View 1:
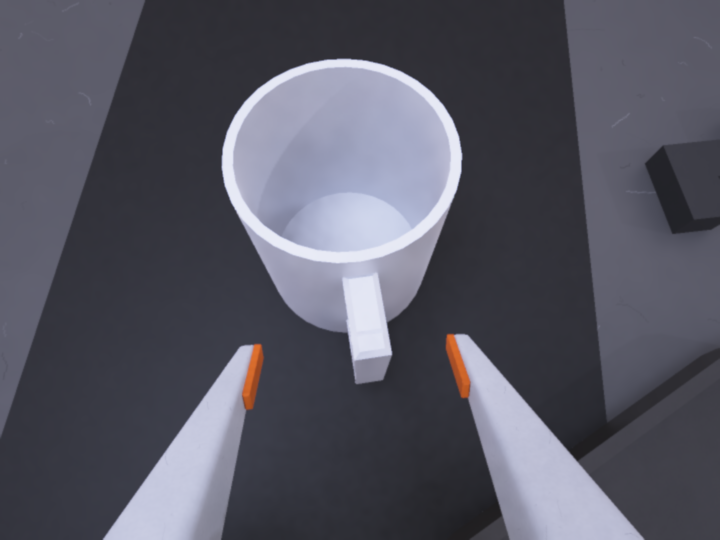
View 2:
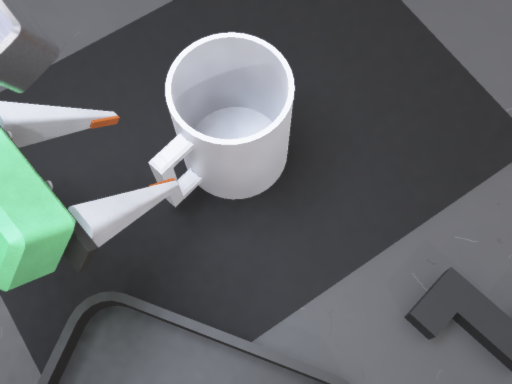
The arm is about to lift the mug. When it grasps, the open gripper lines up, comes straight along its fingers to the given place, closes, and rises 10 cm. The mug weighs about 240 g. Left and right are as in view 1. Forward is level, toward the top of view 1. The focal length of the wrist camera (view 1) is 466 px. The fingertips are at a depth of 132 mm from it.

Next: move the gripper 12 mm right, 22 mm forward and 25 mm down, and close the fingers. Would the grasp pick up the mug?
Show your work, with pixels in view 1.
Open fingertips: [316, 302] and [464, 294]
Their height above the table: 73 mm
Way in: clear.
The fingers overlap it by 18 mm from their tips.
Width at the pads: 14 mm
Once gripped, the pads press on it head-on.
Weight: about 240 g
Center of mass: [348, 235]
The pads can hold that.
Answer: Yes
